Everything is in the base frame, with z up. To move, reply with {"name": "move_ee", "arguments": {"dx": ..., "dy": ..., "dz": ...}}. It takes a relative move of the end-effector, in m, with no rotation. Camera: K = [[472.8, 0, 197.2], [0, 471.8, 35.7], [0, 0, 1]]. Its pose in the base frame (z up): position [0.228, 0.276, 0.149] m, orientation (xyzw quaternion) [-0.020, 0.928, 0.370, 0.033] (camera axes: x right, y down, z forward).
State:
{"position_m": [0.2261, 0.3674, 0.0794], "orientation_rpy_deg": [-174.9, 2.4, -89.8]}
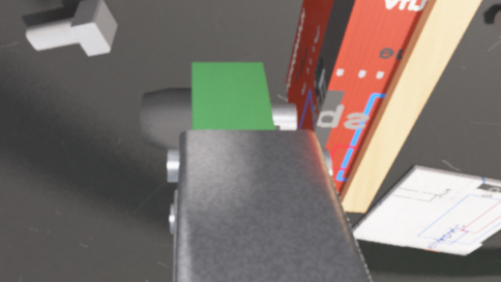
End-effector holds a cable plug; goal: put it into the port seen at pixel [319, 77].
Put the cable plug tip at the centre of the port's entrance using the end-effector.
{"name": "move_ee", "arguments": {"dx": -0.0076, "dy": 0.0011, "dz": -0.0160}}
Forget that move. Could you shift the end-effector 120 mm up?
{"name": "move_ee", "arguments": {"dx": 0.0000, "dy": 0.0000, "dz": 0.1200}}
